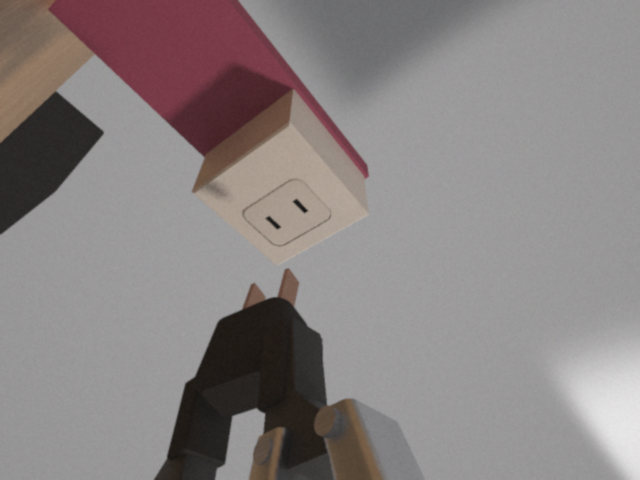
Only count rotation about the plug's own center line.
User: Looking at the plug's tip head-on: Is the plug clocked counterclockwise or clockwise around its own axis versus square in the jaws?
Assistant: counterclockwise
